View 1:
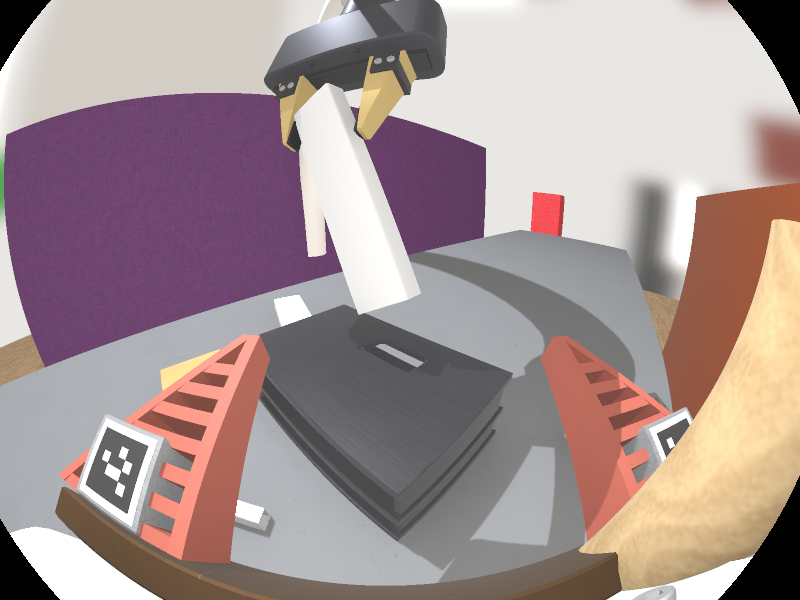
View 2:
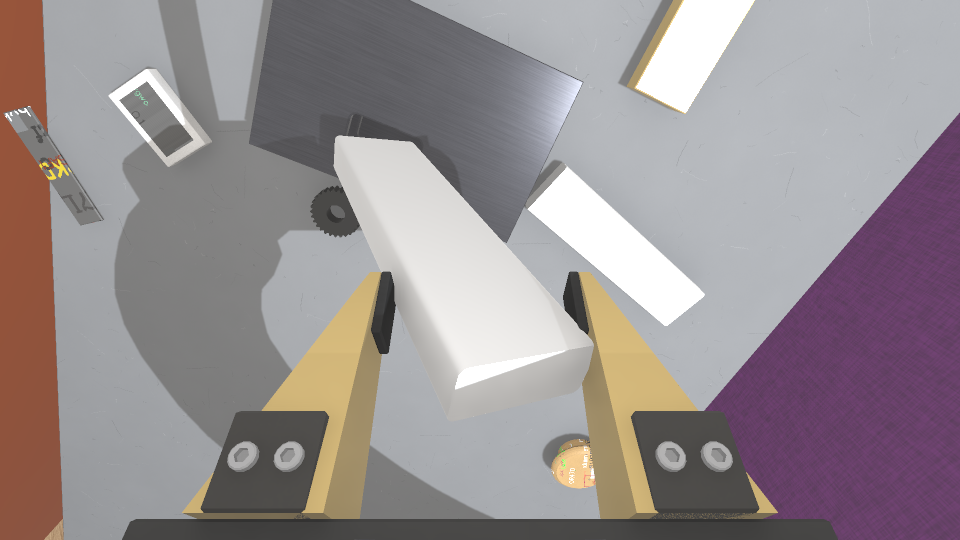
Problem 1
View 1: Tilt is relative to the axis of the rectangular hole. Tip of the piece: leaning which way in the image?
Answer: Right

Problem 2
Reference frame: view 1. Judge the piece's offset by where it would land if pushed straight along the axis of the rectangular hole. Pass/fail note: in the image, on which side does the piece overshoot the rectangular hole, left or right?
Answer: Left

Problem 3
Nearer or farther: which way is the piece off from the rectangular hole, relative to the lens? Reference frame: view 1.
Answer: Farther

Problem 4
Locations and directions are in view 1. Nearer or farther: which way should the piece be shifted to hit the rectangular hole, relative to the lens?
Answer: Nearer

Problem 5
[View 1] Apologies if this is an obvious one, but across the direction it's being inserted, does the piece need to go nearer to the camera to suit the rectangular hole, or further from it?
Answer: nearer

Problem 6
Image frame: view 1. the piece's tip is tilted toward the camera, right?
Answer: yes
